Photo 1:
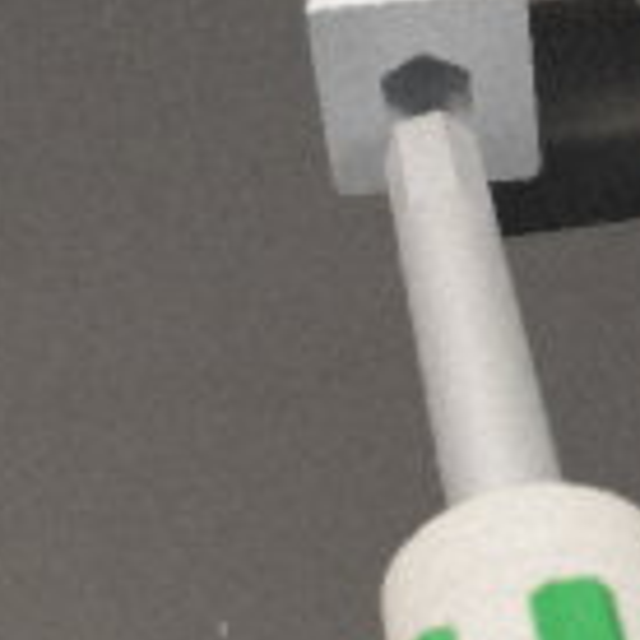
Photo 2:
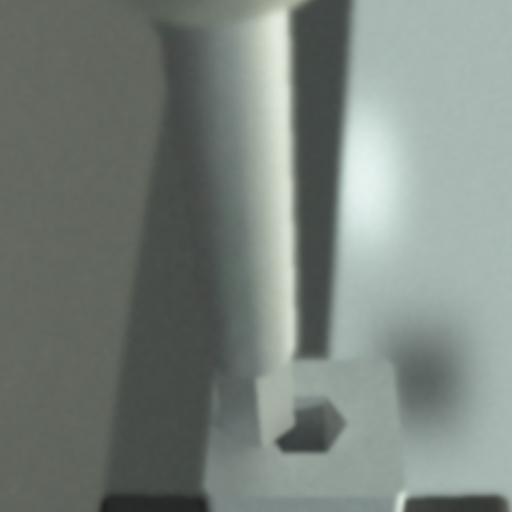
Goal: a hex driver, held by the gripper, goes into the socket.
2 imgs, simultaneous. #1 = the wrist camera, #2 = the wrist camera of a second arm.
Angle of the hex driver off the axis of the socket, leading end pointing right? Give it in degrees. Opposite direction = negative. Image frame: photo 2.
1
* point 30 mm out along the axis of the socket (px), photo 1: (431, 386)
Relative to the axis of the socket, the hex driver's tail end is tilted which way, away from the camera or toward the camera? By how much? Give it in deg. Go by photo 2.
toward, 6°
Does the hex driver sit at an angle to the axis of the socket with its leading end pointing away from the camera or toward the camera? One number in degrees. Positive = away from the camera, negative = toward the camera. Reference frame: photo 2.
6
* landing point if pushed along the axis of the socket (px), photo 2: (256, 420)
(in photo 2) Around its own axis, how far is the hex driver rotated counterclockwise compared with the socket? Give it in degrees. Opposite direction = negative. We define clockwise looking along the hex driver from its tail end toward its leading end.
-19
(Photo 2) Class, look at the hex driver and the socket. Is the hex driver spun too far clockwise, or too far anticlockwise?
clockwise
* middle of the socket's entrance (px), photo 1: (427, 95)
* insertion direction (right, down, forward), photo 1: [-0.10, -0.72, 0.69]
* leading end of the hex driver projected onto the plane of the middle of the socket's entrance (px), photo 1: (428, 143)
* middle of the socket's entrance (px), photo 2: (304, 423)
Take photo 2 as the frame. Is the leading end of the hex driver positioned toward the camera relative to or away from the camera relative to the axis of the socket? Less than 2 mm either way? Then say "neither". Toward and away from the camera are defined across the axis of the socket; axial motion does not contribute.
neither
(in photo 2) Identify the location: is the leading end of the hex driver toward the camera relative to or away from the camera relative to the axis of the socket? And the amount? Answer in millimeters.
away, 0.5 mm
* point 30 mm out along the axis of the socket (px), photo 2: (304, 97)
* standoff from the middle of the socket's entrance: 0.5 mm
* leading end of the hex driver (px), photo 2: (256, 417)
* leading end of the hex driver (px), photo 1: (429, 146)
